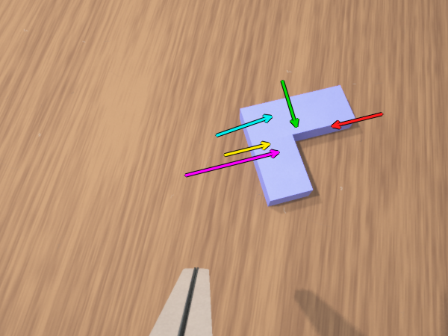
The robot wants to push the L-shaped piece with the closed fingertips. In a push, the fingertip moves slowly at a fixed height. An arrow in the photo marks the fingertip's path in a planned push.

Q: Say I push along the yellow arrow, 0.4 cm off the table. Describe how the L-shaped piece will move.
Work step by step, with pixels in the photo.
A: The push goes from (225, 155) to (268, 144).
In the photo, it goes mostly right.
The center of mass is at (290, 136).
The push's line passes through the center of mass.
Pushing right, through the center of mass, slides it with almost no turn.
Answer: It slides along with almost no turn.
